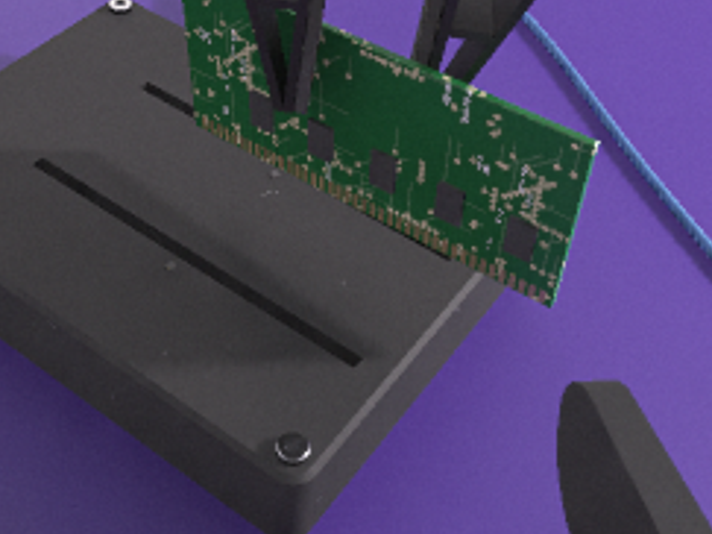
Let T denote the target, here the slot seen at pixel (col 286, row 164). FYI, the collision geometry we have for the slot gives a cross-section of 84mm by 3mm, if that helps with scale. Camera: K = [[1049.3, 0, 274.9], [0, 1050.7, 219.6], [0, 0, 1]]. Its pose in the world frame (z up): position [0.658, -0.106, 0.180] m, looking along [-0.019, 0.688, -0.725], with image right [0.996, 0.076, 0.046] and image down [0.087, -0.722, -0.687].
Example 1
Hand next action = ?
Tilt the gripped module's tail end 4 degrees to the right, pivoting on its bottom. Shift the gripped module 16.1 mm to the left and 21.9 mm away from the viewer. Then guide it straight in.

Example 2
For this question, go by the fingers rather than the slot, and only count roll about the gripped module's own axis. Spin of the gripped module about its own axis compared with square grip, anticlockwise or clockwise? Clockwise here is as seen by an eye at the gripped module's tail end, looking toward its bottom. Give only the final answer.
clockwise

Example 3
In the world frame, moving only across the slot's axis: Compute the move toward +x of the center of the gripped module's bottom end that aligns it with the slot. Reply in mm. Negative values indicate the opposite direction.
-15.4

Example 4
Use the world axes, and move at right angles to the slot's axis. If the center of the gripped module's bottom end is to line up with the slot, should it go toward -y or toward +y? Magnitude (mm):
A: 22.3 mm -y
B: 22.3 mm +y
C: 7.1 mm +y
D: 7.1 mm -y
B

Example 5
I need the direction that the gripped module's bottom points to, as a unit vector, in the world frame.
[0.07, 0.03, -1.00]

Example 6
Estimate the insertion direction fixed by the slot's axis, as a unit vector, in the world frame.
[0.00, 0.00, -1.00]

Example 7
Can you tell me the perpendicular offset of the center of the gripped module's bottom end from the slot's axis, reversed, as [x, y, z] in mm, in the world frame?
[-15.4, 22.3, 0.0]

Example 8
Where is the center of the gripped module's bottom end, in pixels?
(360, 207)

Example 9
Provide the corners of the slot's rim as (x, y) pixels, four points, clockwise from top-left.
(141, 88), (149, 82), (453, 251), (445, 259)

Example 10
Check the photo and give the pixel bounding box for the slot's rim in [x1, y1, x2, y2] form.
[141, 82, 453, 259]

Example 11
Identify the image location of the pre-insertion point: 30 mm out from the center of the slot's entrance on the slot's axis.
(294, 54)

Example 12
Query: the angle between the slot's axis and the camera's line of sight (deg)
47

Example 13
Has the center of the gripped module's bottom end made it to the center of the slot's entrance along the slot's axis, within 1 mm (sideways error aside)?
no

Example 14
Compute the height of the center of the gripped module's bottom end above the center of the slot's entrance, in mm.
11.4

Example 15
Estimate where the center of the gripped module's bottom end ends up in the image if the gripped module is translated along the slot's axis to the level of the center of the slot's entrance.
(354, 246)

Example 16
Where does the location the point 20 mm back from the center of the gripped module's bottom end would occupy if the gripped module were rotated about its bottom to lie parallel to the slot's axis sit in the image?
(371, 131)
